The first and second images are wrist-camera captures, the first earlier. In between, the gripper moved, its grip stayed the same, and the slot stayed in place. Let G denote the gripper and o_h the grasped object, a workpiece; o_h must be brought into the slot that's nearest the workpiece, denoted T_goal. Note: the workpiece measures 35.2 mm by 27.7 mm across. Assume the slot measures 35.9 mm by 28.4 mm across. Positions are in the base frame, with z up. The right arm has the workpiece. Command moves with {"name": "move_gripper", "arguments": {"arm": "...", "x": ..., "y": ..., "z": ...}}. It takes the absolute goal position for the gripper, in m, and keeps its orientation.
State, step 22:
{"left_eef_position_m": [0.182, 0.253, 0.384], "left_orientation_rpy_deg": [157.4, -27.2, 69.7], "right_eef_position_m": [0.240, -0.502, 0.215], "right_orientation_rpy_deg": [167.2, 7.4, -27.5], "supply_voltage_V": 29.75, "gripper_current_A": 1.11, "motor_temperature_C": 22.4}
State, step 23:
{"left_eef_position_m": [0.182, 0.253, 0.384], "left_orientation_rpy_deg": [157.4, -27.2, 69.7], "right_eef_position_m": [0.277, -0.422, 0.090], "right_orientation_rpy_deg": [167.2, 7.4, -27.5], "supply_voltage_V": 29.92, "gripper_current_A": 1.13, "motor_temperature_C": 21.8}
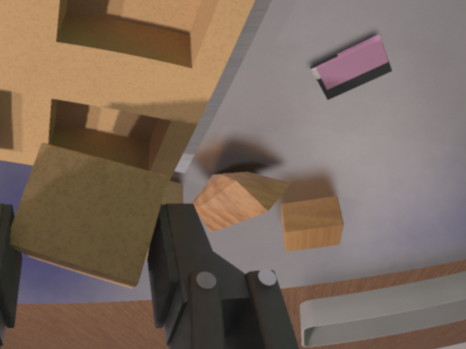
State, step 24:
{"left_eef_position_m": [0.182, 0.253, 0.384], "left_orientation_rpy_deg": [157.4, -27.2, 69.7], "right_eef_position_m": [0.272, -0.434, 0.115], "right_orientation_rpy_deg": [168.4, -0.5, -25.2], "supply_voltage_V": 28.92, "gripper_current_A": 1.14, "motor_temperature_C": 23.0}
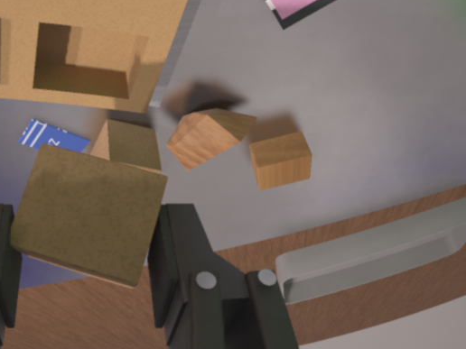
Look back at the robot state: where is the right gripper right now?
[0.272, -0.434, 0.115]

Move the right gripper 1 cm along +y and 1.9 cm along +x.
{"name": "move_gripper", "arguments": {"arm": "right", "x": 0.291, "y": -0.424, "z": 0.115}}

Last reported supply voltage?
28.92 V
